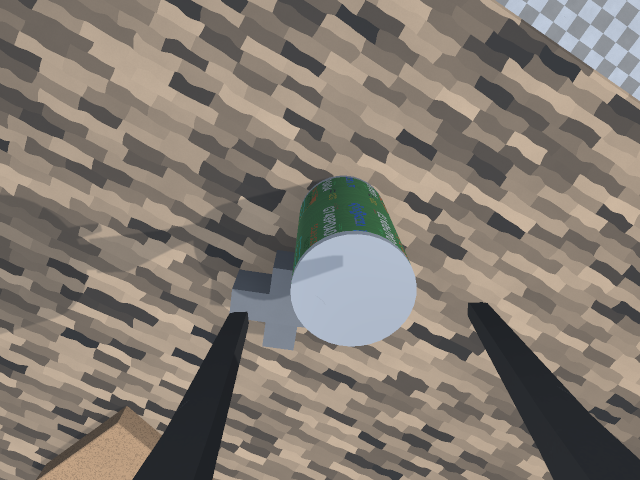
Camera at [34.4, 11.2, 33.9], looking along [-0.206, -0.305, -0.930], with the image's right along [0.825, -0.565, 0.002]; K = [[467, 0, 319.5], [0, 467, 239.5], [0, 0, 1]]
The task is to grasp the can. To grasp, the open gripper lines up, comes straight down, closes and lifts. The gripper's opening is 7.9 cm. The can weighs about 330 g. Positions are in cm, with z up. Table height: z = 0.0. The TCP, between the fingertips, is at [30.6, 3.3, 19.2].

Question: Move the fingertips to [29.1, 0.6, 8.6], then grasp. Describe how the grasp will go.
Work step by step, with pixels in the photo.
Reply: Open fingertips: [281, 270] and [414, 264]
Their height above the table: 8.6 cm
Way in: clear.
The fingers overlap it by 3.6 cm from their tips.
Width at the pads: 6.5 cm
Once gripped, the pads press on it head-on.
Weight: about 330 g
Center of mass: [346, 248], 0.2 cm horizontally from the middle of where it's gripped
The pads can hold that.
Answer: It's held firmly, and lifts cleanly.
